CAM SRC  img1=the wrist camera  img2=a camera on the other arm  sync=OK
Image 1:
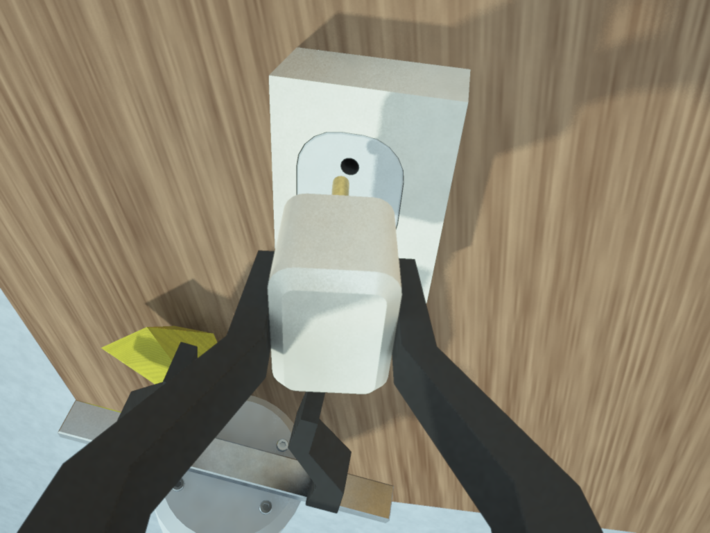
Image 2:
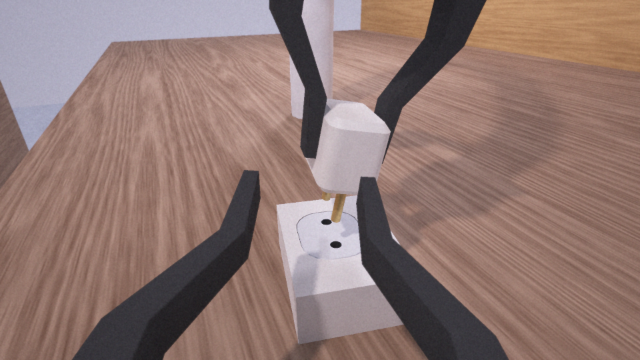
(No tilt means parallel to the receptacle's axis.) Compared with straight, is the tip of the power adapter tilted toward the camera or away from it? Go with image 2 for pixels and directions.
The tip is tilted 1.7° toward the camera.
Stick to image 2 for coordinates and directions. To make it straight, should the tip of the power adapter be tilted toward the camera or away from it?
The tip should be tilted 1.7° away from the camera.
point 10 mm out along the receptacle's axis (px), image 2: [331, 215]
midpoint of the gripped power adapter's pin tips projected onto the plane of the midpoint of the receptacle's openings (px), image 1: [348, 190]
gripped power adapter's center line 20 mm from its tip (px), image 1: [336, 259]
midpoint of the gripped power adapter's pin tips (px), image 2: [330, 209]
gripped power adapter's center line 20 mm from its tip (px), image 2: [338, 171]
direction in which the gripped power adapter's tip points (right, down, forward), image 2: [-0.18, 0.89, 0.43]
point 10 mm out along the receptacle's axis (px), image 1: [340, 214]
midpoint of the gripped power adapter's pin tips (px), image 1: [339, 212]
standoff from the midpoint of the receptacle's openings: 12 mm
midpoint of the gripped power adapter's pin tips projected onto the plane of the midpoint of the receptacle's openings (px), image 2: [330, 230]
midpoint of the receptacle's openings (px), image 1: [347, 195]
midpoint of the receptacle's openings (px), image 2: [330, 232]
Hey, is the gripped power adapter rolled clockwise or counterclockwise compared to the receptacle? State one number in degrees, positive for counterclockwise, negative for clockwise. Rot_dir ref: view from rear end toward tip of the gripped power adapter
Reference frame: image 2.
0.0
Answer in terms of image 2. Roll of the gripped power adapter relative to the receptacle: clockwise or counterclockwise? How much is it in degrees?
0.0°
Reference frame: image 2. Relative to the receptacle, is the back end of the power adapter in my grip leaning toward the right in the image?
Yes
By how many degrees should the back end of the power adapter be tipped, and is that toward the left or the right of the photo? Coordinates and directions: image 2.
10.6°, toward the left.
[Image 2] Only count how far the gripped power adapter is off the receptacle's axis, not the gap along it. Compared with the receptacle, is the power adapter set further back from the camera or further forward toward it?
Further back
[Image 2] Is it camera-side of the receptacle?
No.
